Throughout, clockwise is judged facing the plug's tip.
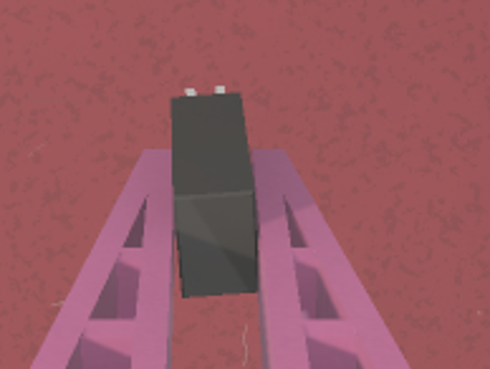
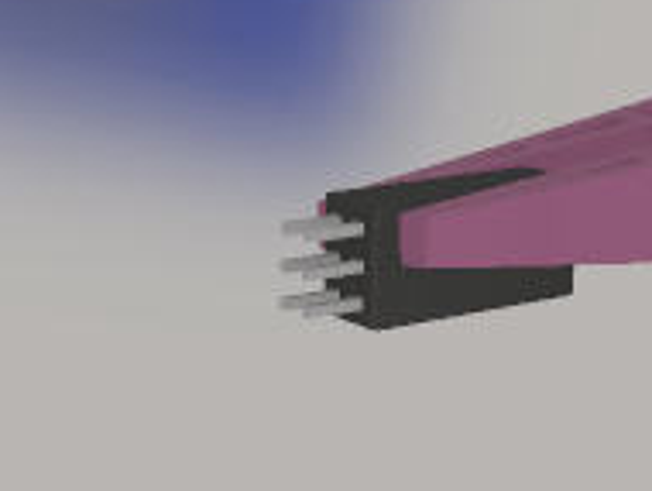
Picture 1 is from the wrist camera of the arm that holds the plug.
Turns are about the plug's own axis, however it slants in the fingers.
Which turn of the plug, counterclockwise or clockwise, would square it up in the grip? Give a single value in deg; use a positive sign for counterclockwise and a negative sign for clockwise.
4.2
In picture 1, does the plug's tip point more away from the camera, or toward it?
away
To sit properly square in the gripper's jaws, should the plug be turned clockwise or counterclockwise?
counterclockwise
